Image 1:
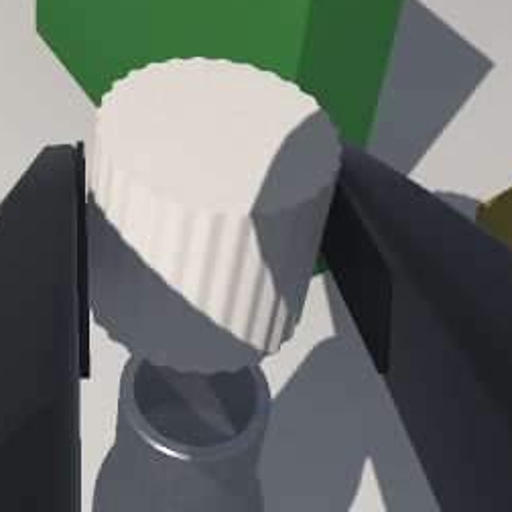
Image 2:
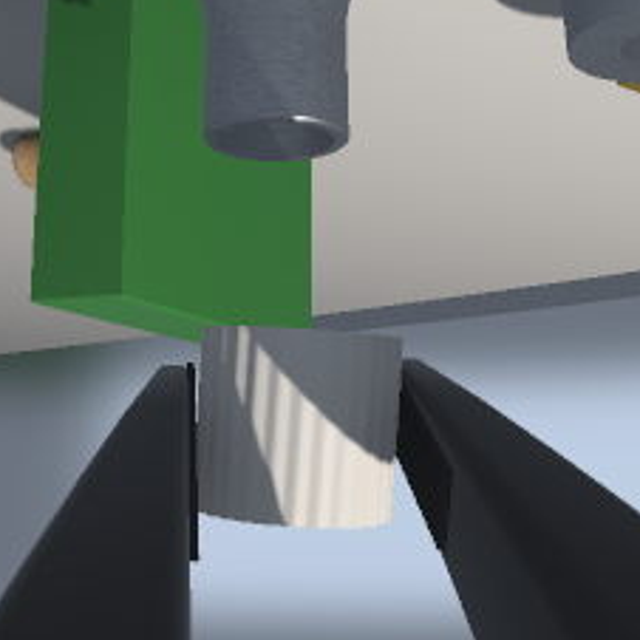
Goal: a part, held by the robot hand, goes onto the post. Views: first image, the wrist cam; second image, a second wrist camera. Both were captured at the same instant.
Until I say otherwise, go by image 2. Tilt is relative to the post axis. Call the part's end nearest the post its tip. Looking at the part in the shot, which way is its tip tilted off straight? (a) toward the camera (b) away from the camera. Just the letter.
a
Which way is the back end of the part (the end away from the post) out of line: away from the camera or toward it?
Away from the camera
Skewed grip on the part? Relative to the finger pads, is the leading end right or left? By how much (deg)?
Right, 5 degrees
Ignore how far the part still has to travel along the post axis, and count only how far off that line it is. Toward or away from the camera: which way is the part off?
Toward the camera
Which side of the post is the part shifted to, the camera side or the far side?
The camera side, 3 mm.
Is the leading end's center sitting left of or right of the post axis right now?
Right
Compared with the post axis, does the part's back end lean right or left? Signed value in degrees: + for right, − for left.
-3
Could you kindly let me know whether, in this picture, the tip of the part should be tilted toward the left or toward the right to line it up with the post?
The tip should be tilted toward the left.
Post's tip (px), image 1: [195, 390]
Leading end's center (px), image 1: [190, 284]
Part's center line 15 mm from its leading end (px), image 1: [212, 162]
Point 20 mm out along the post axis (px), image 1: [213, 269]
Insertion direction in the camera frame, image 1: [-0.01, 0.77, 0.64]
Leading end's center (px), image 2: [302, 333]
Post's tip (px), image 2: [276, 141]
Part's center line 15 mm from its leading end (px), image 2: [292, 478]
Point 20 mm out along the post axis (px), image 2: [275, 322]
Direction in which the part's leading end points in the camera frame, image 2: [0.07, -0.99, 0.11]
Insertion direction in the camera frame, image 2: [0.03, -0.98, 0.19]
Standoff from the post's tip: 22 mm
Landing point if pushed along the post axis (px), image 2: [302, 133]
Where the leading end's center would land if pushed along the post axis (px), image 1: [172, 414]
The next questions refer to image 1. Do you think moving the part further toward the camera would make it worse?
Yes
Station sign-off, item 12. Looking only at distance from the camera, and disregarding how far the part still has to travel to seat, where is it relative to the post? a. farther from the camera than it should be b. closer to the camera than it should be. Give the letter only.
b
